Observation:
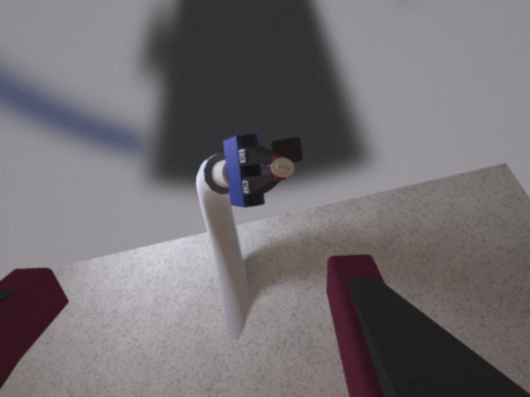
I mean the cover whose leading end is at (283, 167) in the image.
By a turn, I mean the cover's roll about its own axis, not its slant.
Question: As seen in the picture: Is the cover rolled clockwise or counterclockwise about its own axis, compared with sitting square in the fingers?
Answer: Clockwise
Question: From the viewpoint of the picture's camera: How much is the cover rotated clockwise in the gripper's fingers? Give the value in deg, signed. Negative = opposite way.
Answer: +18.5
